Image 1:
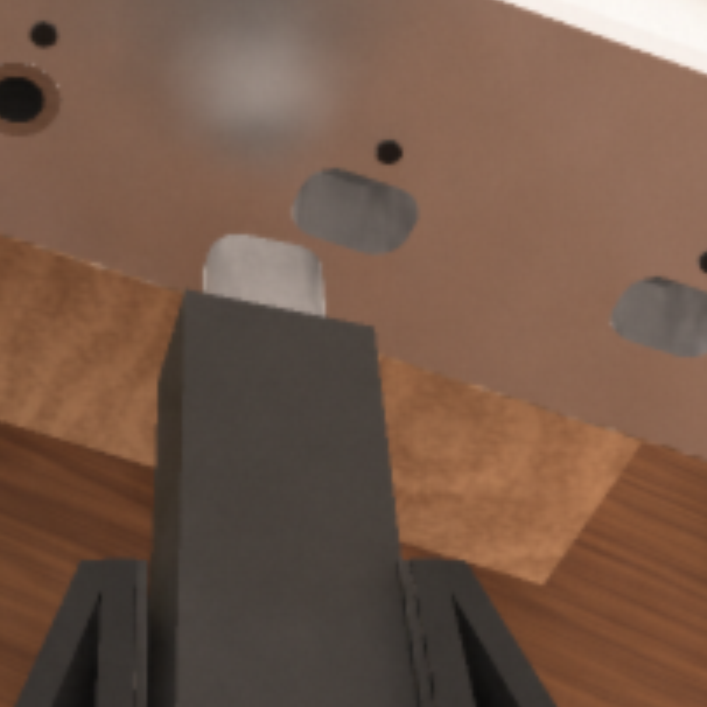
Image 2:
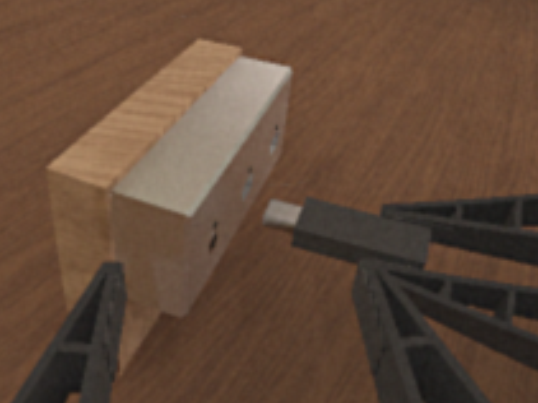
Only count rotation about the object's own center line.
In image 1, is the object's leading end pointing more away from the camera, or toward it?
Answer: Away

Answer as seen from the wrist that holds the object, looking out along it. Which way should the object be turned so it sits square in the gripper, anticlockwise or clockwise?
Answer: Anticlockwise

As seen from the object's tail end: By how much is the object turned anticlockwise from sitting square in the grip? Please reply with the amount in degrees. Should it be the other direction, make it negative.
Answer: -13
